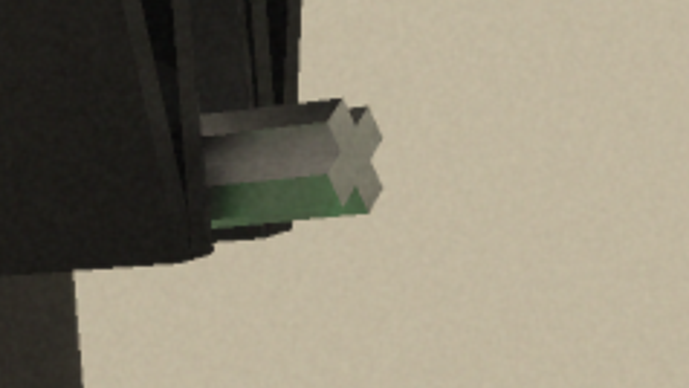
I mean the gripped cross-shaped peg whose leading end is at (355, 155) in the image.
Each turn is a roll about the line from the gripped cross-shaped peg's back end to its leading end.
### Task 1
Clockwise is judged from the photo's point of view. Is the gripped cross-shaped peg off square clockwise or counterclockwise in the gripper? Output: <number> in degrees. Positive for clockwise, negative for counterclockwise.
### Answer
-31
